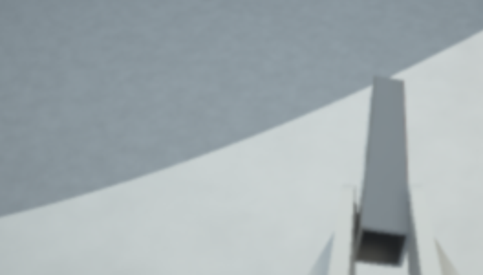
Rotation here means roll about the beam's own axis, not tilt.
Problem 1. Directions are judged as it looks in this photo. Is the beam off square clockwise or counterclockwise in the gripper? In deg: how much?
clockwise, 9°

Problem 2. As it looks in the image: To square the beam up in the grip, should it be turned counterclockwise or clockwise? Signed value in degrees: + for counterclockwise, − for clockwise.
9
